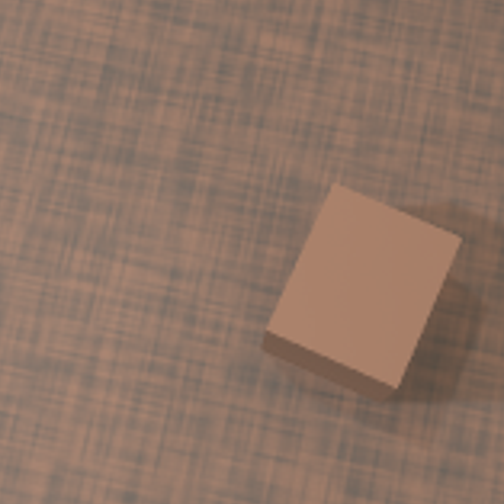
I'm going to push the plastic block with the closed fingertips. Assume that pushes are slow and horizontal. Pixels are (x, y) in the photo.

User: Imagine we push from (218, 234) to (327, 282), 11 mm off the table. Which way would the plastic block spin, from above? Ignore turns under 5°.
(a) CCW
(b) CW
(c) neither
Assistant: c
